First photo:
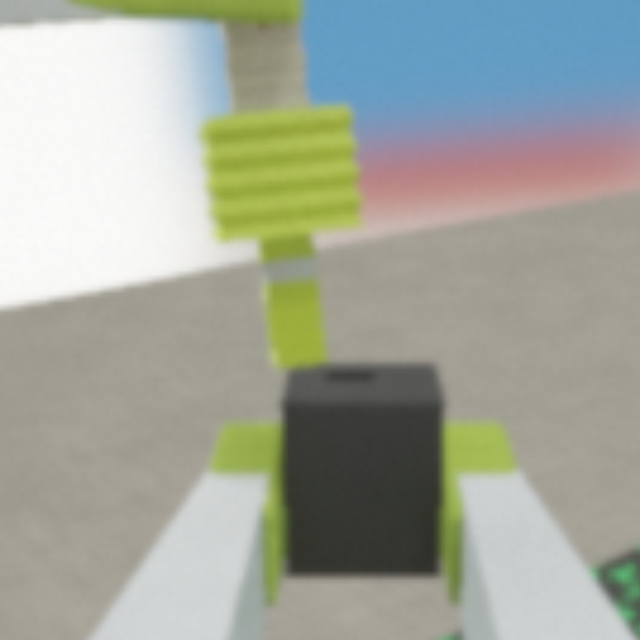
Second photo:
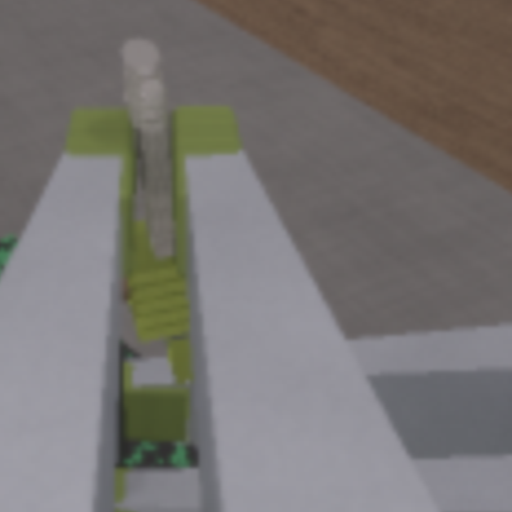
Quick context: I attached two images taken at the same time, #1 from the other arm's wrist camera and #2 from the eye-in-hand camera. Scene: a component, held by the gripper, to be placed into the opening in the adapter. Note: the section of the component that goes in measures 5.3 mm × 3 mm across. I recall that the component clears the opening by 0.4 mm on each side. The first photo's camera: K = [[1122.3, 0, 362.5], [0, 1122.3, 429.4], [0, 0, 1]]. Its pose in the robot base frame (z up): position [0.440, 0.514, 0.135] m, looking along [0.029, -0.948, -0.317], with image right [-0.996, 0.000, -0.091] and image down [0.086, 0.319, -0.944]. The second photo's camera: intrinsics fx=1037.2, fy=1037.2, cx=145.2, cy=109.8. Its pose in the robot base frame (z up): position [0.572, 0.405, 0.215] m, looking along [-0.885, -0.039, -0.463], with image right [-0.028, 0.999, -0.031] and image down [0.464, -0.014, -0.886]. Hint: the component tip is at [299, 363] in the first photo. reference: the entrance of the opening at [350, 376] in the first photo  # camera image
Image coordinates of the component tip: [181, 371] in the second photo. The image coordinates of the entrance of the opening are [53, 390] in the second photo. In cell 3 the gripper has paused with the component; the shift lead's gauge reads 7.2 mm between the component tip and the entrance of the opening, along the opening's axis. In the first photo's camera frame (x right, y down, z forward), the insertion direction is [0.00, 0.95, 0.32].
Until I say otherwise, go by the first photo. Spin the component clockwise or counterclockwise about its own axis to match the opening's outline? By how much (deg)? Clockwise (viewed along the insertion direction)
Unclear from this view: probably between 17.0 degrees clockwise and 15.0 degrees counterclockwise. I'd look again from closer, or from another side.
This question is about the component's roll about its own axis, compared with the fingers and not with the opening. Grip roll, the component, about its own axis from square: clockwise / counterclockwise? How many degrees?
Hard to tell from this view: somewhere between 4.0 degrees clockwise and 28.0 degrees counterclockwise. A closer look or another angle would help.
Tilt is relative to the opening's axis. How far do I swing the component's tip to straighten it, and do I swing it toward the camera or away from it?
4.9°, away from the camera
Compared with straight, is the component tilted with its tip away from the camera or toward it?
It's tilted with its tip toward the camera.
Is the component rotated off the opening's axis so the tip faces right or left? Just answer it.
Right
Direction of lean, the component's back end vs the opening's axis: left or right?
Left
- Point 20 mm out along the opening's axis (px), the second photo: [45, 284]
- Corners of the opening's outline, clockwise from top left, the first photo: [326, 371], [375, 371], [375, 380], [325, 380]
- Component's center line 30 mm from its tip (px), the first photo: [263, 55]
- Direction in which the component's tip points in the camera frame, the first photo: [0.10, 0.97, 0.24]
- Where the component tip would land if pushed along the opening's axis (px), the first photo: [300, 430]
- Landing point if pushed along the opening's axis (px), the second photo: [182, 409]
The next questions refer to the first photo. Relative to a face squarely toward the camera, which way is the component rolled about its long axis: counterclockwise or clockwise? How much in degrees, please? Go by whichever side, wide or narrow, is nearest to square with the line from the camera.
Unclear from this view: probably between 18.0 degrees clockwise and 25.0 degrees counterclockwise. I'd look again from closer, or from another side.
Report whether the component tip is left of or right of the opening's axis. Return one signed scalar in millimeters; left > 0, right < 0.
5.7
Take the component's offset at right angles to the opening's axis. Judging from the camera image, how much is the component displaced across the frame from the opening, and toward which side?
5.7 mm toward the left
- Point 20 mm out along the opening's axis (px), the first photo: [350, 209]
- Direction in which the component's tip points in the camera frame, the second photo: [0.12, 0.88, 0.47]
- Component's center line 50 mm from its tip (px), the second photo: [144, 83]
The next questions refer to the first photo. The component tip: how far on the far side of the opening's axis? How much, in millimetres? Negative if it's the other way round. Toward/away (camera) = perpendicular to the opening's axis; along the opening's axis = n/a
-20.7
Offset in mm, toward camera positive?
20.7 mm
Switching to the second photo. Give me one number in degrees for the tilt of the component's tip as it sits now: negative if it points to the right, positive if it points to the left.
-5.2°
